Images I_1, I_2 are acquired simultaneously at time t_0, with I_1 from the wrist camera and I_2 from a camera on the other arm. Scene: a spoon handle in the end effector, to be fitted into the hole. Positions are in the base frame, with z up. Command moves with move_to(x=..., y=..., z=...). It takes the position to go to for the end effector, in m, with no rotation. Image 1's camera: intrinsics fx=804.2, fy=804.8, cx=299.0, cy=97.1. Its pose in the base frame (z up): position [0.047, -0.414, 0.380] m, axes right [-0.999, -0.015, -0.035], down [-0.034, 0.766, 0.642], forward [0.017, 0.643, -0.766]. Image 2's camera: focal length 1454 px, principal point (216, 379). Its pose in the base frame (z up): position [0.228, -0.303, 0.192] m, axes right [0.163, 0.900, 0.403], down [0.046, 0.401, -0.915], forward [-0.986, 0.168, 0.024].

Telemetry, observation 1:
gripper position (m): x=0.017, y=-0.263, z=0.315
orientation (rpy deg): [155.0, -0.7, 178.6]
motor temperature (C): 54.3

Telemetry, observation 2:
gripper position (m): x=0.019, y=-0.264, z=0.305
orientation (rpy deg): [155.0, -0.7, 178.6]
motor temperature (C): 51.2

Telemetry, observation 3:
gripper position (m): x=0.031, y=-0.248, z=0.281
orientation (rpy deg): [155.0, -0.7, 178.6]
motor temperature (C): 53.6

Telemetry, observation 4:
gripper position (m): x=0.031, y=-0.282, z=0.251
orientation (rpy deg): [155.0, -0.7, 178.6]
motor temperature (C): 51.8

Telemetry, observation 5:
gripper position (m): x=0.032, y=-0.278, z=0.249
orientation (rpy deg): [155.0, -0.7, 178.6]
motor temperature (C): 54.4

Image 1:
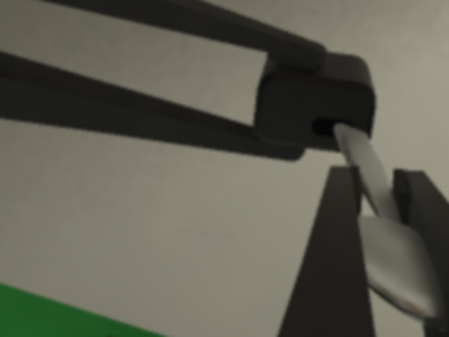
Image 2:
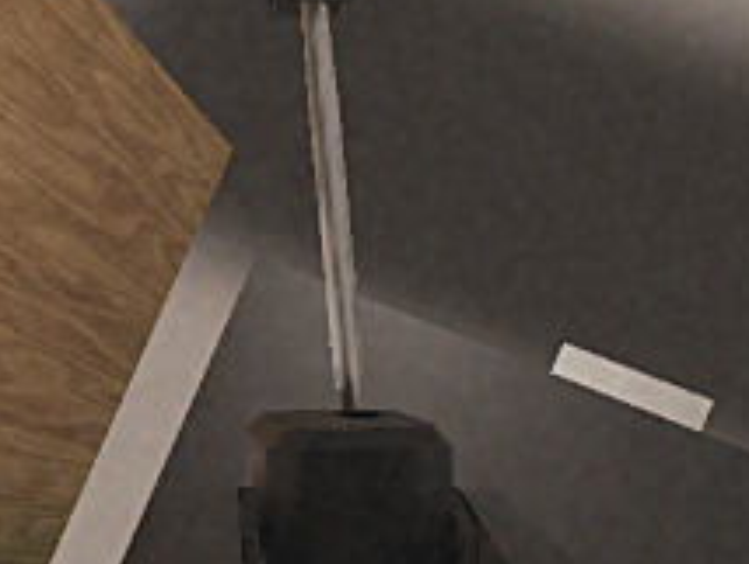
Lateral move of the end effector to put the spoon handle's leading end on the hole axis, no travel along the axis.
move_to(x=0.037, y=-0.278, z=0.249)
